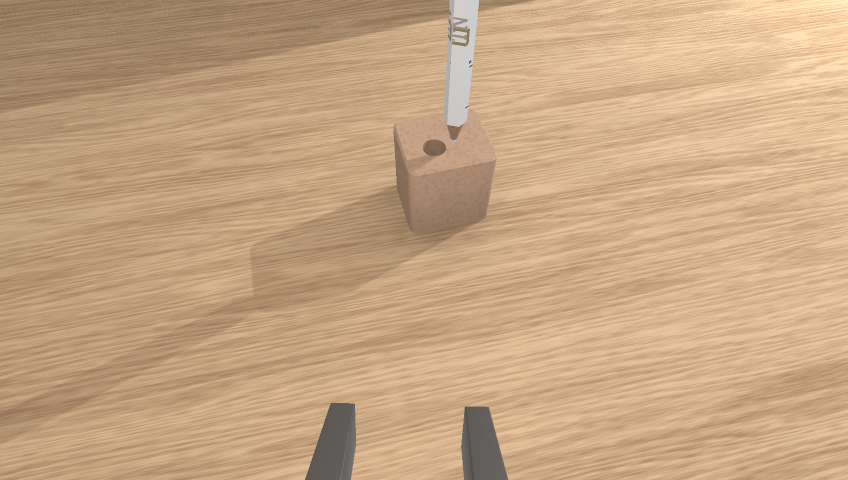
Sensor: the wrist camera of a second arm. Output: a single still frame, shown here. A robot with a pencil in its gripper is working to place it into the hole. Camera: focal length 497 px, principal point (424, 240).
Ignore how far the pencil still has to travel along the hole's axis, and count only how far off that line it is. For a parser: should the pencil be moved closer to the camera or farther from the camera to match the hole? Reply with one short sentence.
It should be moved closer to the camera.
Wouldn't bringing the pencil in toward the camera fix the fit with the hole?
Yes
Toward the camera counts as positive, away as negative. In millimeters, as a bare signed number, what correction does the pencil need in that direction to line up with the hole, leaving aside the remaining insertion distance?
1.4
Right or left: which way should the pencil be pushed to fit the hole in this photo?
It should be pushed to the left.
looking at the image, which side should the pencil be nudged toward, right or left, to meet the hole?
left
